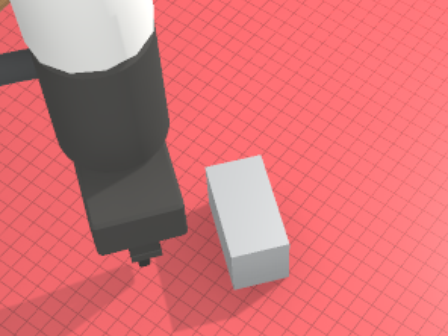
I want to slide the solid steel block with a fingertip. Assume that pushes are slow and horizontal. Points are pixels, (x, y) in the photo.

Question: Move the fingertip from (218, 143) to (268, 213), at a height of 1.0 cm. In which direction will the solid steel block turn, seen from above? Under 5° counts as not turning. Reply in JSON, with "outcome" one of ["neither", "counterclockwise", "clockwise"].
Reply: {"outcome": "clockwise"}

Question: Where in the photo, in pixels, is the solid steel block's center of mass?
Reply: (247, 222)
